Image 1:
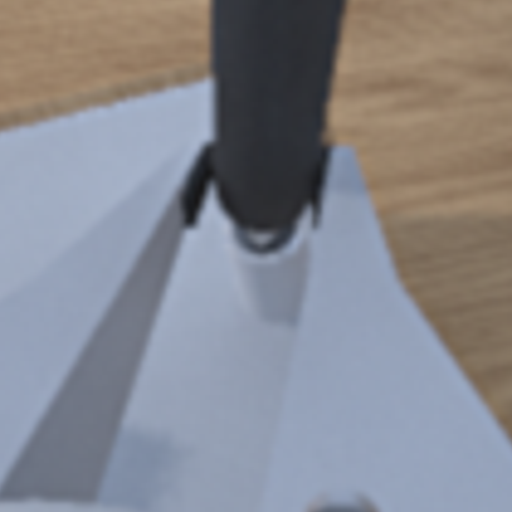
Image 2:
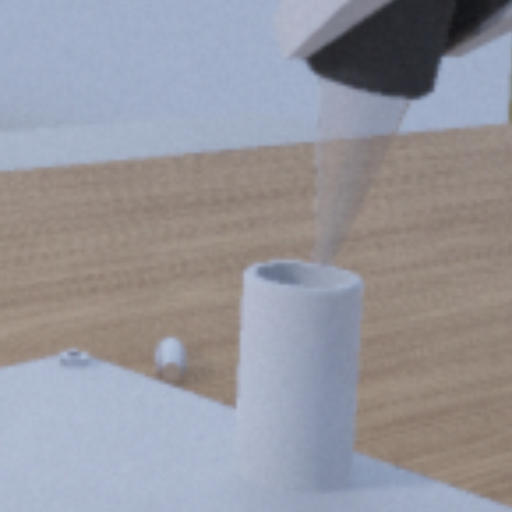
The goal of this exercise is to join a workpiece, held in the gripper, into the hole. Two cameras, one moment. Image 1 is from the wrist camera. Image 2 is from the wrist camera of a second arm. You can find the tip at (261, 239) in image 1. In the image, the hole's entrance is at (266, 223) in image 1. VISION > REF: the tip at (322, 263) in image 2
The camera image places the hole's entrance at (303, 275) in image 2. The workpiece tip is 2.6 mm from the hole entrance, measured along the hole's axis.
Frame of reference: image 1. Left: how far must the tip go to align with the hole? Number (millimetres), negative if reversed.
-1.3

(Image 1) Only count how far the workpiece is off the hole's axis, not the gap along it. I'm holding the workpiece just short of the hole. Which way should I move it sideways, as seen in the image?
Right.

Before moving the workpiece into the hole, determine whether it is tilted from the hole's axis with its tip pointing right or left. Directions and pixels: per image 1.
left

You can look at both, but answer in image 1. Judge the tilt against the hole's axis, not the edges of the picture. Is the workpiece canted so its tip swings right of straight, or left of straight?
Left

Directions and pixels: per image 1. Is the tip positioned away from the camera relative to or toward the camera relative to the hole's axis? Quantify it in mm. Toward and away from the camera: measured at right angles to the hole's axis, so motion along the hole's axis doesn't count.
toward, 4.2 mm

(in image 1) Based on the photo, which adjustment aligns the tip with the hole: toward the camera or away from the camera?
away

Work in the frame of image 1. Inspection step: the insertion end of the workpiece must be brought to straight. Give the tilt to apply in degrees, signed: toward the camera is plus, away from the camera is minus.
9°
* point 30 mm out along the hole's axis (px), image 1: (250, 133)
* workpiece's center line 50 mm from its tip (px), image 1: (270, 113)
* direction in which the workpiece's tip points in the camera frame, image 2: [-0.20, 0.97, 0.14]
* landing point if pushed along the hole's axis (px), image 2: (321, 283)
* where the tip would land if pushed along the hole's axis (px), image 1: (262, 246)

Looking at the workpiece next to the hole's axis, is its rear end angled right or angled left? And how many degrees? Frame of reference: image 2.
right, 10°

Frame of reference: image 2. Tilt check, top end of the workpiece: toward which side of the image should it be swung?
Left
